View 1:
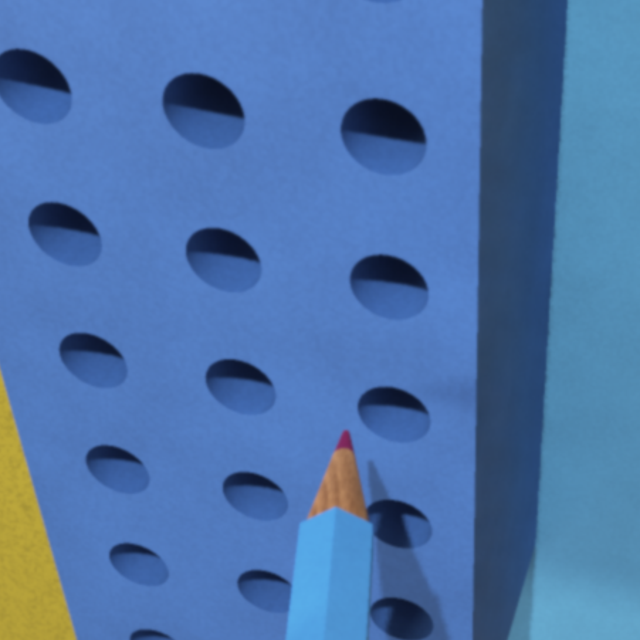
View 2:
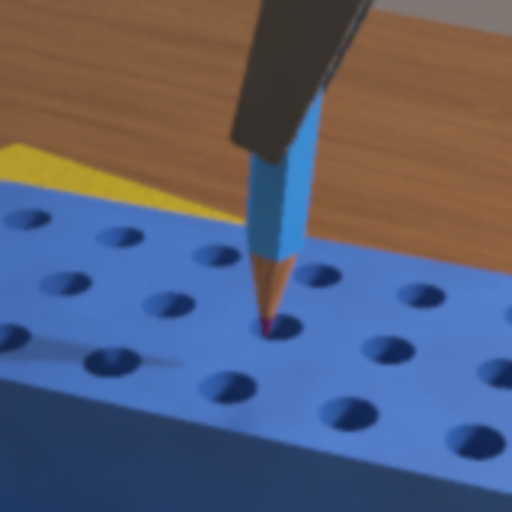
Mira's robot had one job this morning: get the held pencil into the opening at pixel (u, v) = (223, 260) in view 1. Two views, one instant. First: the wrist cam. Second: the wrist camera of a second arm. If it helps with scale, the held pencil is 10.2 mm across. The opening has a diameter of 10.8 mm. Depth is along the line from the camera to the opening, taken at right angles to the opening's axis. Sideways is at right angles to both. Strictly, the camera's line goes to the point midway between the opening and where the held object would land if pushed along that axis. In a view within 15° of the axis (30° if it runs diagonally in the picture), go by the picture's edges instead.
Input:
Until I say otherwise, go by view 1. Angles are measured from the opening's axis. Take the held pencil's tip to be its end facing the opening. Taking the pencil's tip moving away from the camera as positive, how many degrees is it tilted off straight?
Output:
16°
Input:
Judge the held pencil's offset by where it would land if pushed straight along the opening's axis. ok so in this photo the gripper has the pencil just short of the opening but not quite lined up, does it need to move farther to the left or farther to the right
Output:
farther to the left
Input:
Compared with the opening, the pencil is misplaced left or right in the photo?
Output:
Right
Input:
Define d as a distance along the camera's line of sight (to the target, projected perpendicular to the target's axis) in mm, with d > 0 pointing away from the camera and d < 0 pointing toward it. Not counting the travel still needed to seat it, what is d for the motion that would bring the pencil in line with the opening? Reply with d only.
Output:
-7.8
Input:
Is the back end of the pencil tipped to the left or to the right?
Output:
right
